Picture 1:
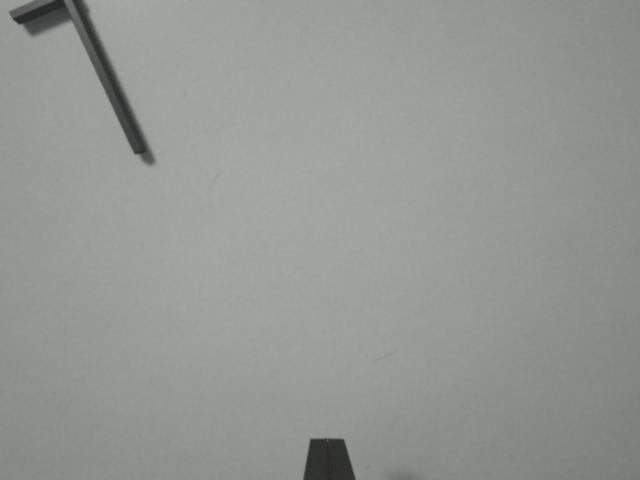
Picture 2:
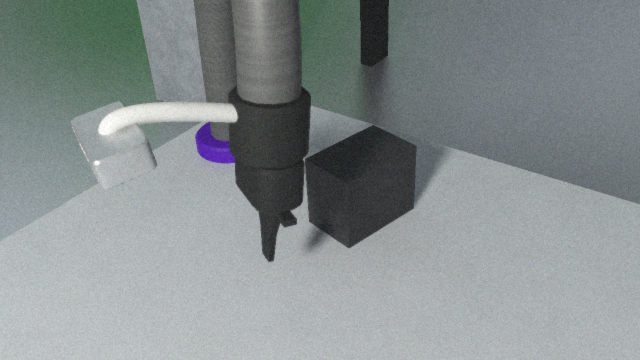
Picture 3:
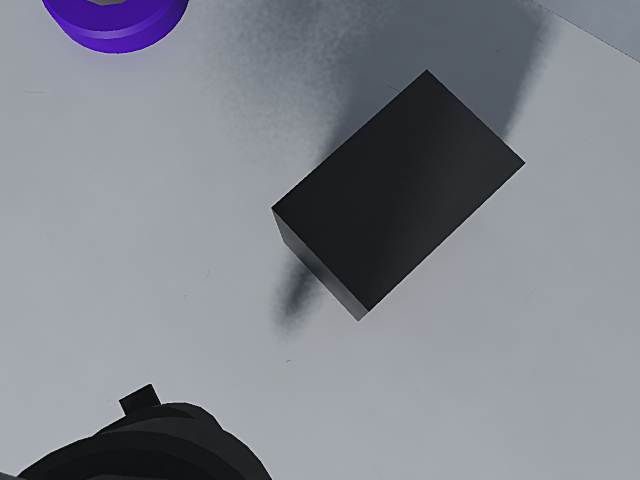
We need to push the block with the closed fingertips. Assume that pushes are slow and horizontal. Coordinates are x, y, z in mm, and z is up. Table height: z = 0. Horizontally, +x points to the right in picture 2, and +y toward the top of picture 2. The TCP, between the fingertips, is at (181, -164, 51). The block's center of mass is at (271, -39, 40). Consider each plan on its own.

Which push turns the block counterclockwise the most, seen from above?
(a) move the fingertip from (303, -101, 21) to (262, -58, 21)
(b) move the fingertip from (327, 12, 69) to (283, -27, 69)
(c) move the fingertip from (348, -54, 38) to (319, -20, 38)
(c)
